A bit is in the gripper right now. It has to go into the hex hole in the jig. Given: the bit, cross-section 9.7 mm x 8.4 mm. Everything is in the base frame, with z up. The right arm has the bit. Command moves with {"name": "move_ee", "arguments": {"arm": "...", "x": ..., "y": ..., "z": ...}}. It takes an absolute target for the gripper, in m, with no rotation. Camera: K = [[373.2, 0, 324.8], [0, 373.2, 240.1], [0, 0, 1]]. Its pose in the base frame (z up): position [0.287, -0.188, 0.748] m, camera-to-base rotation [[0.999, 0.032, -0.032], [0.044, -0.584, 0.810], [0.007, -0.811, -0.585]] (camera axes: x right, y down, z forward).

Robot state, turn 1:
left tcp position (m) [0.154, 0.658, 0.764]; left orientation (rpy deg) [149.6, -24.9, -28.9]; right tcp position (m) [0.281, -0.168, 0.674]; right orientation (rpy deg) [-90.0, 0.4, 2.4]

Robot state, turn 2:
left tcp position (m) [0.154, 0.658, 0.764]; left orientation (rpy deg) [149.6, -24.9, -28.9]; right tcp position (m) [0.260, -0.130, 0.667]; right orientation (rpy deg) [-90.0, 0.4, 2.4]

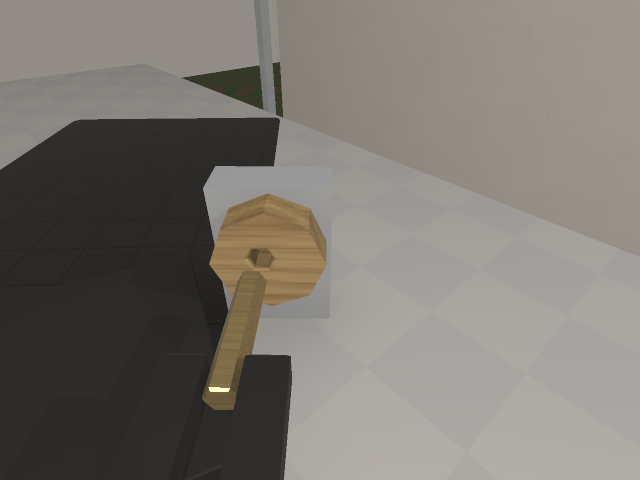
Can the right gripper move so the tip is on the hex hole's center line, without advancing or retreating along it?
{"name": "move_ee", "arguments": {"arm": "right", "x": 0.260, "y": -0.130, "z": 0.663}}

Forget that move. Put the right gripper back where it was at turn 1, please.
{"name": "move_ee", "arguments": {"arm": "right", "x": 0.281, "y": -0.168, "z": 0.674}}
